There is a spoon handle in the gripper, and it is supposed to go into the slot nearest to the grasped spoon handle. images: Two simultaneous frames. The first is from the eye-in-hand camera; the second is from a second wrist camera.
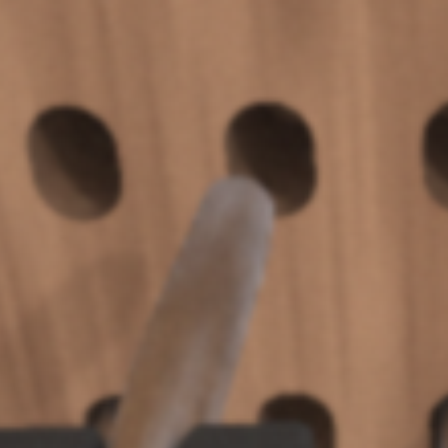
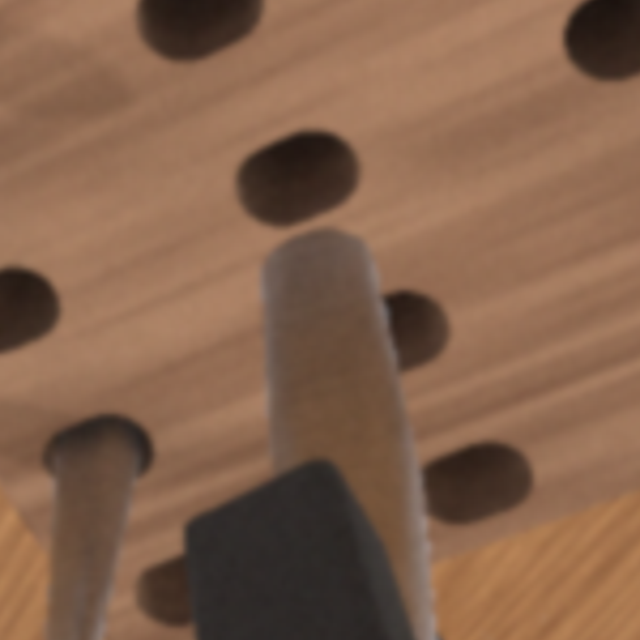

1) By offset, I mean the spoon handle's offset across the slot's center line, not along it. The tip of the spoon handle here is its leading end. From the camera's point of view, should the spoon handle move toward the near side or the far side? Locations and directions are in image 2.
Toward the far side.
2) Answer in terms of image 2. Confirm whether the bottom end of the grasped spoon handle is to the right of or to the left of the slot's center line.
right
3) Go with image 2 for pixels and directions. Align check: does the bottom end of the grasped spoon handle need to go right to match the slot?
no
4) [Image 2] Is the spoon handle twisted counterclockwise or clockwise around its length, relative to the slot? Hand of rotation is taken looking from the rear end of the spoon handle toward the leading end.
clockwise
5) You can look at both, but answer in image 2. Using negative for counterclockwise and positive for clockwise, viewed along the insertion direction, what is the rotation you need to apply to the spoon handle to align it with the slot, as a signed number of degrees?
-8.4°
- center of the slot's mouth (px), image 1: [271, 161]
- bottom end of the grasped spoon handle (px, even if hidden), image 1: [242, 212]
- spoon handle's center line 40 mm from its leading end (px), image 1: [171, 409]
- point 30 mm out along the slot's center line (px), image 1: [239, 270]
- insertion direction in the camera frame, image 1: [-0.01, -0.52, 0.85]
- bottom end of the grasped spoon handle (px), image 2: [314, 249]
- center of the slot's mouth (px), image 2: [297, 179]
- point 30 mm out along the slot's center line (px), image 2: [314, 327]
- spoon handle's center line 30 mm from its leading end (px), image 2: [339, 437]
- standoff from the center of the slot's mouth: 18.5 mm
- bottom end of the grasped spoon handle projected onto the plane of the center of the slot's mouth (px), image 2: [303, 167]
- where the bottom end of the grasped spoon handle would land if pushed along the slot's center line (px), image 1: [261, 150]
